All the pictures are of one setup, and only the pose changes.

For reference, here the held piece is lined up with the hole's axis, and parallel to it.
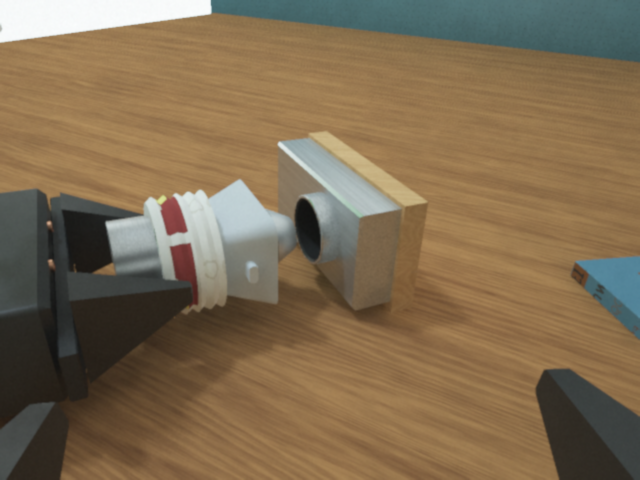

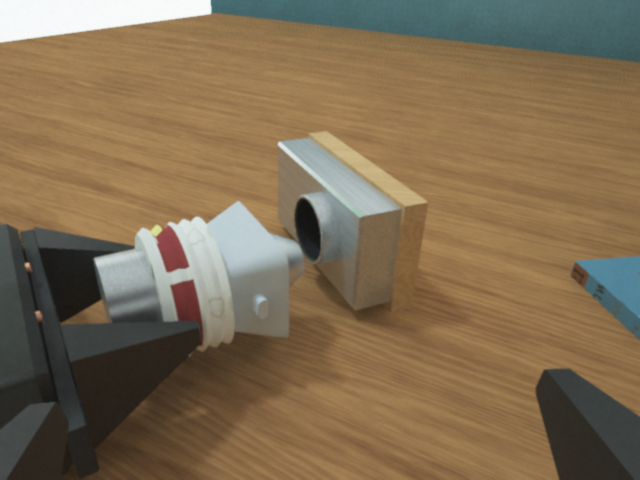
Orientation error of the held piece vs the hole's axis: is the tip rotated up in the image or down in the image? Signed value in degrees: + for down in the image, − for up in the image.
-3
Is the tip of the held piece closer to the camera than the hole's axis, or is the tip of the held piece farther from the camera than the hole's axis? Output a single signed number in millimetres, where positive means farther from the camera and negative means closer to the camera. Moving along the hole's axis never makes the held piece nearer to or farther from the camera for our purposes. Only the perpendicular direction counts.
-20
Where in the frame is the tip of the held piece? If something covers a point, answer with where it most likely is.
(296, 257)

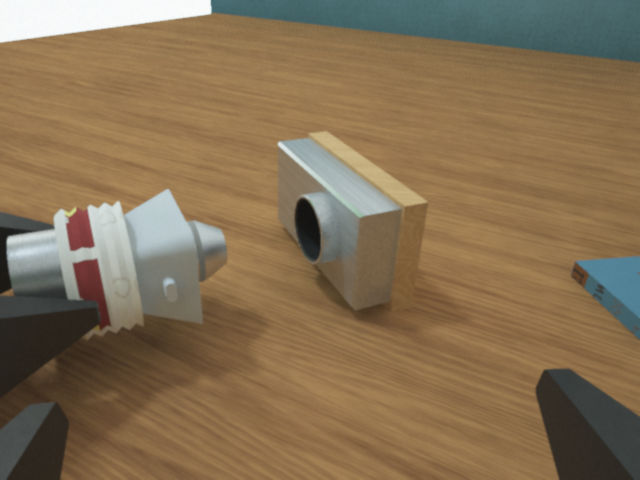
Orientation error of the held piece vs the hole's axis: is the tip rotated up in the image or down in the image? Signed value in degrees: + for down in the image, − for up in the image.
0
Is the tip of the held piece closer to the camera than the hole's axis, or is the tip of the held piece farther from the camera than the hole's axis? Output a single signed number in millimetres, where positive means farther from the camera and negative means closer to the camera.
-5
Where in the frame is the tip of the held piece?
(222, 246)

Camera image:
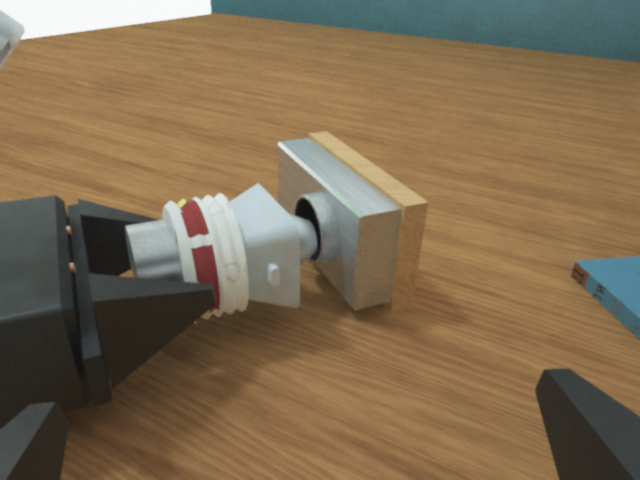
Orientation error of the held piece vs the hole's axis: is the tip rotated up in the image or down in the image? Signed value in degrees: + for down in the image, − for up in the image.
0
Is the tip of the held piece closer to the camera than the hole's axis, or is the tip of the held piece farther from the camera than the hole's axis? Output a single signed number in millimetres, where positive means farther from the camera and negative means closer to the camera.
-7
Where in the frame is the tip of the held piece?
(309, 237)
